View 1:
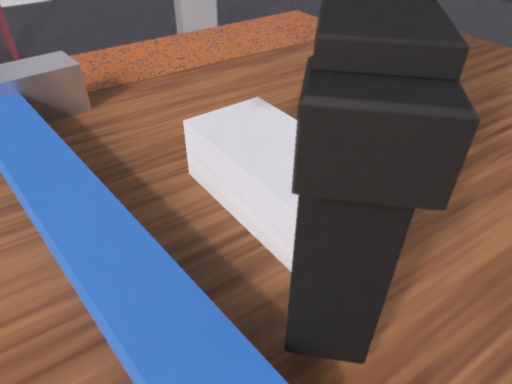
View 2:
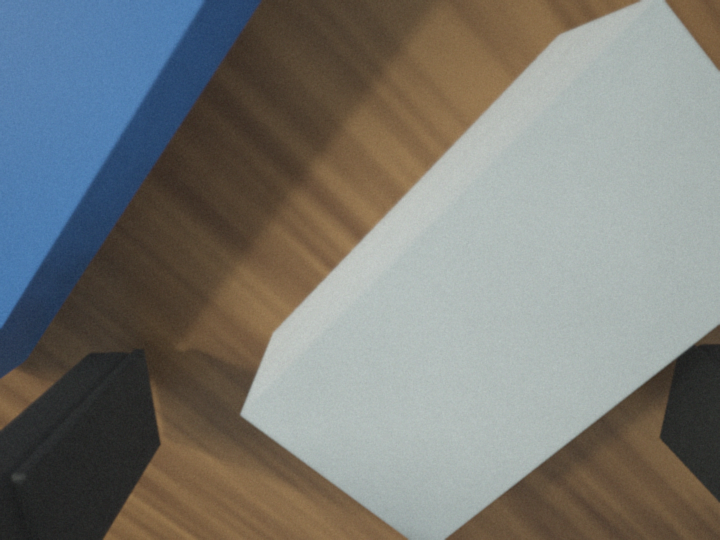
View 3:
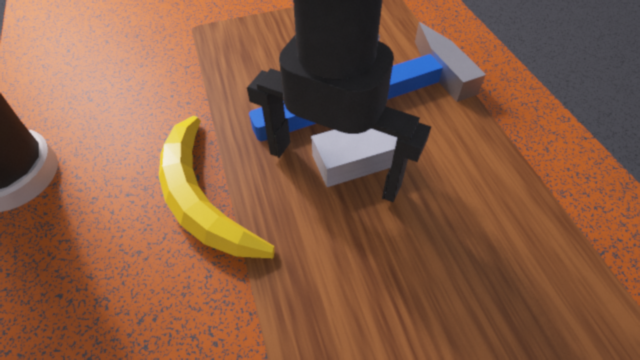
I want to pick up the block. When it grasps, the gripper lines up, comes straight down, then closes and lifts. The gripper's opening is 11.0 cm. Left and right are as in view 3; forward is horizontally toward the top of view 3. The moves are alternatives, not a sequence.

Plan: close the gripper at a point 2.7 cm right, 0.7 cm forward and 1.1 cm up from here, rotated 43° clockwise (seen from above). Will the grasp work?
Yes.

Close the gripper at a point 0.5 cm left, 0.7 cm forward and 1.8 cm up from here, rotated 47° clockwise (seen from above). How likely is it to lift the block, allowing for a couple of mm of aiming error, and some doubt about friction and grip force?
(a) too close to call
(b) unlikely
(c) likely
c

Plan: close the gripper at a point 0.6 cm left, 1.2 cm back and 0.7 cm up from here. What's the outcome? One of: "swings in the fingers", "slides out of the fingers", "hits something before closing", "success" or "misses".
slides out of the fingers

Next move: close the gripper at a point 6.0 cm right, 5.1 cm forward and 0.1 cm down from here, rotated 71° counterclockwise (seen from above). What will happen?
A finger hits the block on the way in.

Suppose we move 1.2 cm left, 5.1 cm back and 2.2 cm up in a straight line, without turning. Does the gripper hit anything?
No

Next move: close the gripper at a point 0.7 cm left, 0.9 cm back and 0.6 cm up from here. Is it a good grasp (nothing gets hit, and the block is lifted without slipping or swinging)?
No.
